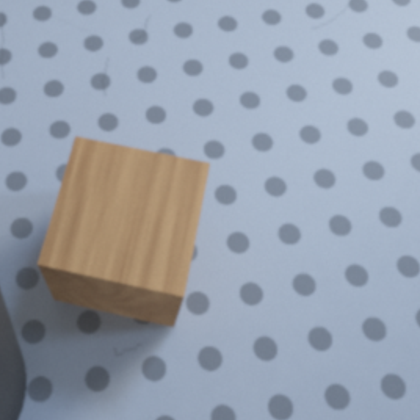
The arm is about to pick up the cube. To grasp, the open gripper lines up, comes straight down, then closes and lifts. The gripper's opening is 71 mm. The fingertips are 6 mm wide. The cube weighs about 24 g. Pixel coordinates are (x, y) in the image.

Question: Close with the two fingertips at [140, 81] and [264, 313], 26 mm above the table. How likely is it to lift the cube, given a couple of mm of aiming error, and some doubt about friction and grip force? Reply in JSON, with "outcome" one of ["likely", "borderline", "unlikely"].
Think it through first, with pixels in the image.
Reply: Way in: clear.
The fingers overlap it by 9 mm from their tips.
They meet a corner or a slope.
That's too steep for friction to hold.
Answer: {"outcome": "unlikely"}
